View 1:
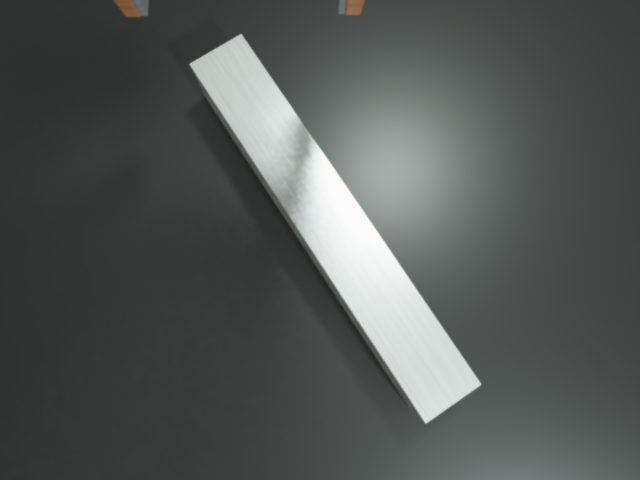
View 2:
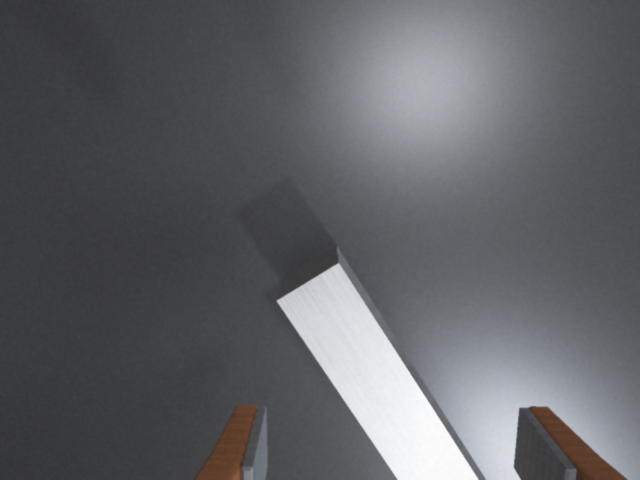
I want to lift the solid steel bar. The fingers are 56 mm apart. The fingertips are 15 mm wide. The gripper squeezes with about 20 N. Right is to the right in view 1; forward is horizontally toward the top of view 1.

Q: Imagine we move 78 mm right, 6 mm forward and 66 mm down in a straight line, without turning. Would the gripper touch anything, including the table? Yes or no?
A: No
